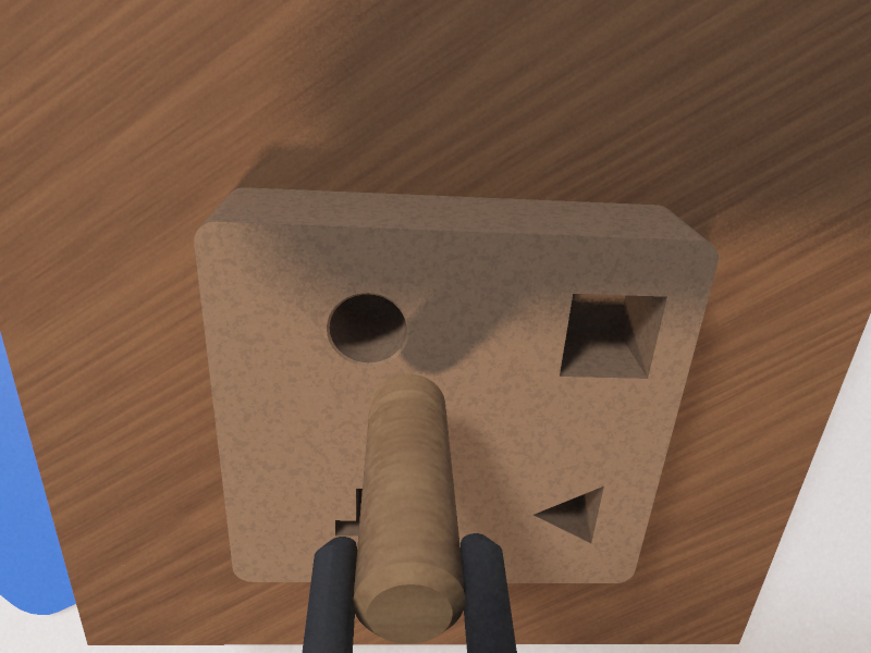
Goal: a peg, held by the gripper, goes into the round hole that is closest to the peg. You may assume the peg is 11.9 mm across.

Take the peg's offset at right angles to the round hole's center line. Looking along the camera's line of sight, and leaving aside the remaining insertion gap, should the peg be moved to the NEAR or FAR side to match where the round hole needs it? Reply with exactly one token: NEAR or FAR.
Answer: NEAR
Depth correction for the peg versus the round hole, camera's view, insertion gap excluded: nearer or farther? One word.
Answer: nearer
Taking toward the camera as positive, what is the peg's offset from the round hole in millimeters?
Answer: -6.7 mm
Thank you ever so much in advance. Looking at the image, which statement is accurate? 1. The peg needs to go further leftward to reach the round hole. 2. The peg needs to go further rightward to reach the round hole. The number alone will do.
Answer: 1
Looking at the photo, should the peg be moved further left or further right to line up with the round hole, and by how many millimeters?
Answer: Further left, 6.9 mm
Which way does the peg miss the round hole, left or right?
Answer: right
